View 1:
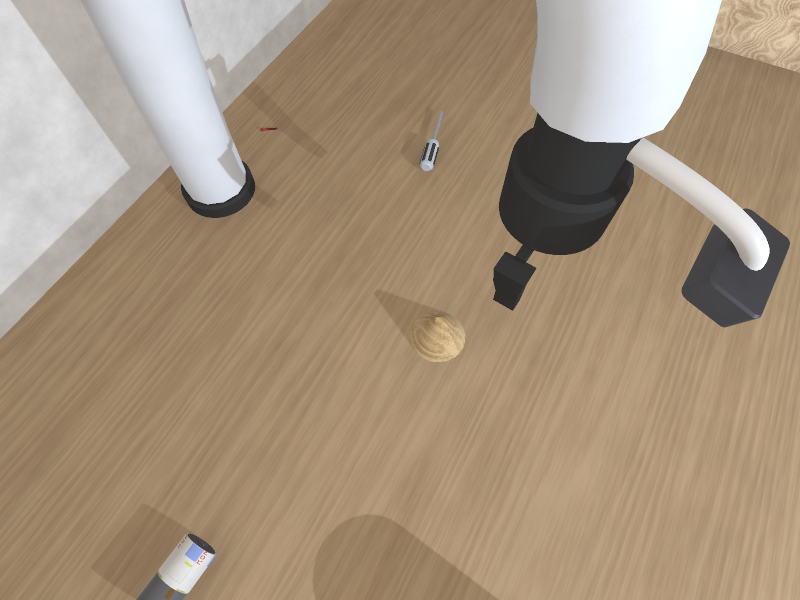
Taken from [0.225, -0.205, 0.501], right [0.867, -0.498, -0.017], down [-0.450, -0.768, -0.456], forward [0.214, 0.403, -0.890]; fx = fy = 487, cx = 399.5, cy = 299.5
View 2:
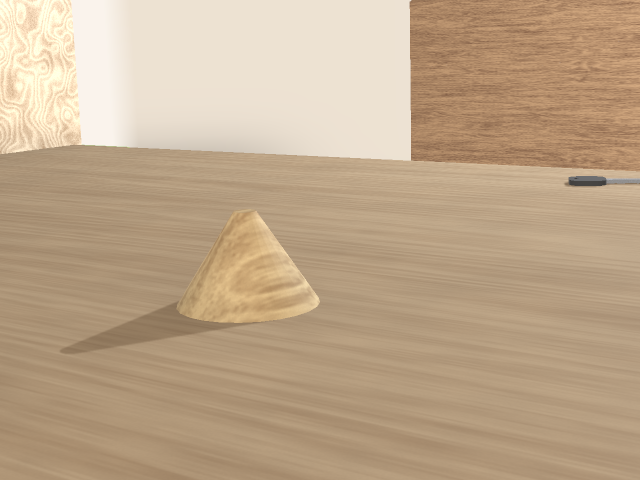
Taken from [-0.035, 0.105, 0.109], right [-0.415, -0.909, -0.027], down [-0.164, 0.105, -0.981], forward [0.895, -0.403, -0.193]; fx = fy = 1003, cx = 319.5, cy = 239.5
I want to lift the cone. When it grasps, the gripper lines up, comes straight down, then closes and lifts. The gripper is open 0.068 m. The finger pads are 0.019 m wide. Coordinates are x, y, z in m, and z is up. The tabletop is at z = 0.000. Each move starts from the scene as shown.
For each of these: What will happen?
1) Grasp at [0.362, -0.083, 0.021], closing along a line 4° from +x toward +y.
The fingers miss it, and close on air.
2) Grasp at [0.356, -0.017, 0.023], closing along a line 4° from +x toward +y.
It slips out as the fingers close.
